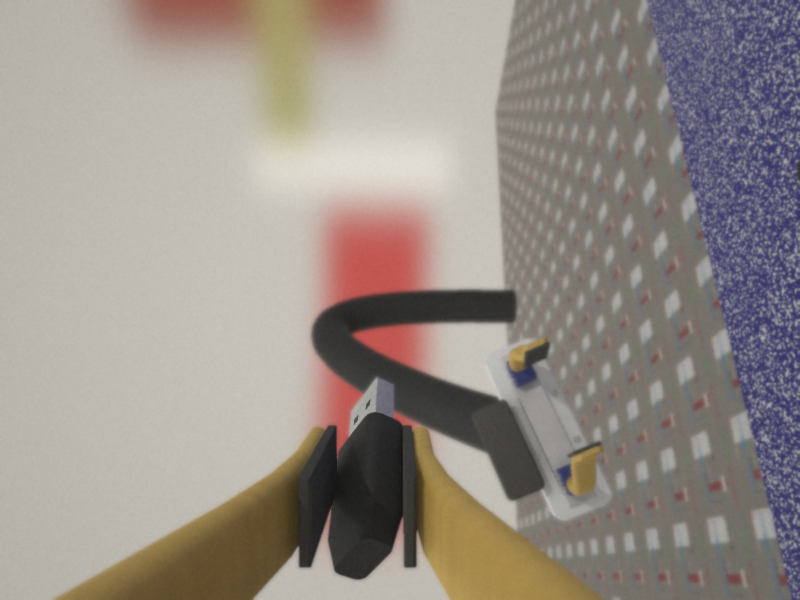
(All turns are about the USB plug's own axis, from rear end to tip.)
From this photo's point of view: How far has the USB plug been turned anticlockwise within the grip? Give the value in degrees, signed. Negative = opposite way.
-31
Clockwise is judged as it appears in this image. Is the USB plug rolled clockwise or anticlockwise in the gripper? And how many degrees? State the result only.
31° clockwise
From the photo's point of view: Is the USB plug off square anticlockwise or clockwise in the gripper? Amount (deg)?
31° clockwise
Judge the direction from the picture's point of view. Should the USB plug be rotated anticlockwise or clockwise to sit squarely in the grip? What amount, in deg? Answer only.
31° anticlockwise
